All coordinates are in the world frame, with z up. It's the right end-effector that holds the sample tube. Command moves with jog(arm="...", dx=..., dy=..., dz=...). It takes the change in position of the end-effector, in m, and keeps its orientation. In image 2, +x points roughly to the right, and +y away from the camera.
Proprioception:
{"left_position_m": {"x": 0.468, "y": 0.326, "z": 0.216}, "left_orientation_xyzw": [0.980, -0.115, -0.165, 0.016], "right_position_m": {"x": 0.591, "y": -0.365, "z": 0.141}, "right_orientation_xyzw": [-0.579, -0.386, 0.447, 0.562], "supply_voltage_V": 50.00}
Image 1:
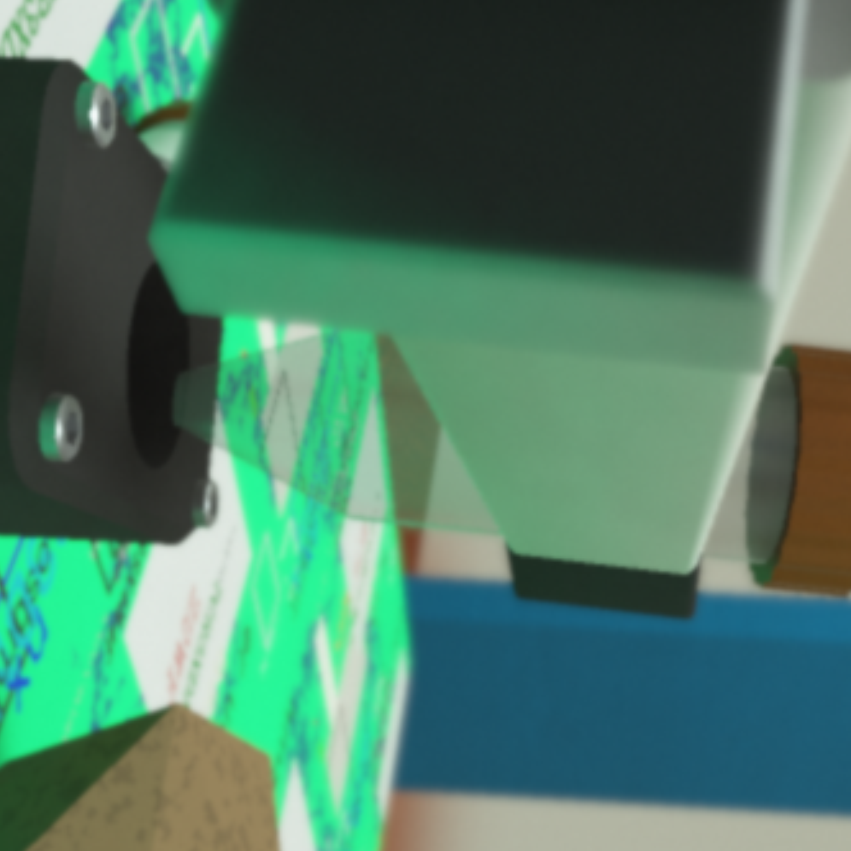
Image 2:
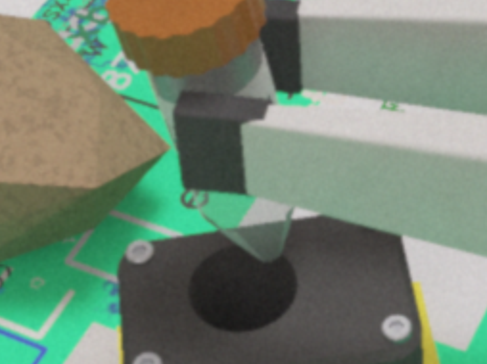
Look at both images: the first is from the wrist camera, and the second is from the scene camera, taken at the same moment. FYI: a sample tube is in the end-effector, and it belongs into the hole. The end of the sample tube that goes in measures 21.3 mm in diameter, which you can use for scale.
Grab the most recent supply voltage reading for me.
50.00 V
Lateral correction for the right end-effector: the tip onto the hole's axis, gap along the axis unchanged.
jog(arm="right", dx=-0.006, dy=-0.005, dz=0.000)
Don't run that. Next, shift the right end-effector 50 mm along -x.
jog(arm="right", dx=-0.050, dy=0.000, dz=0.000)
